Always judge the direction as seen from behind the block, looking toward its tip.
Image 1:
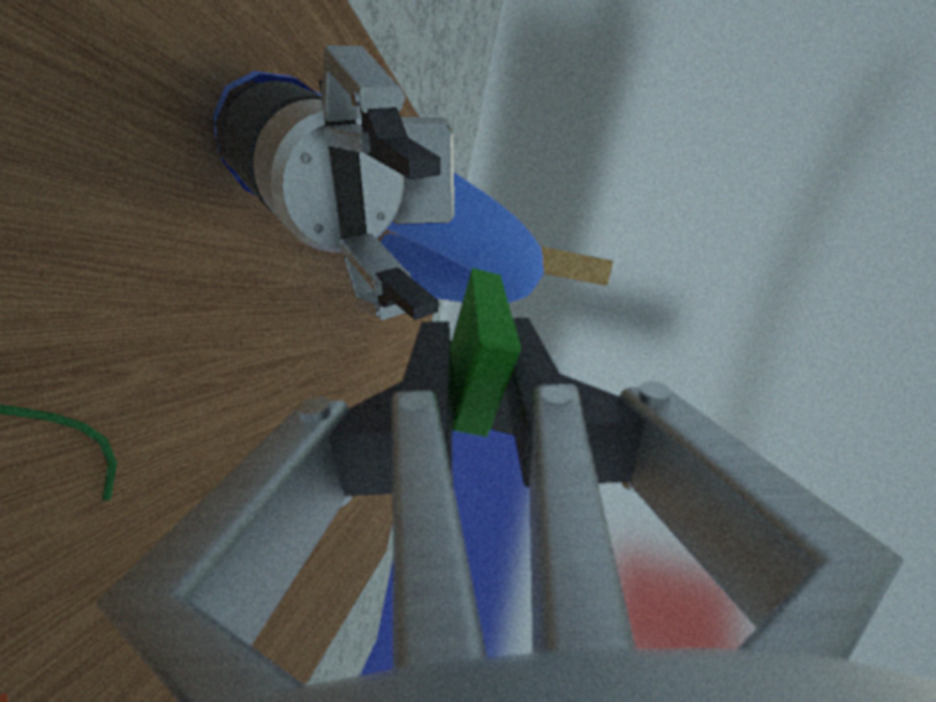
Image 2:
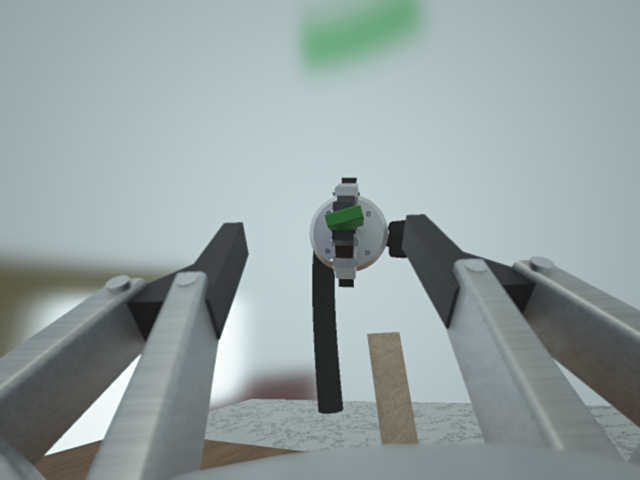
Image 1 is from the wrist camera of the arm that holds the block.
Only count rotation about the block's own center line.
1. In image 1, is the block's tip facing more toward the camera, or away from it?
Away

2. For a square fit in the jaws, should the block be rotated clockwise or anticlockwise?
Anticlockwise

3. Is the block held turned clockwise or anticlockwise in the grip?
Clockwise
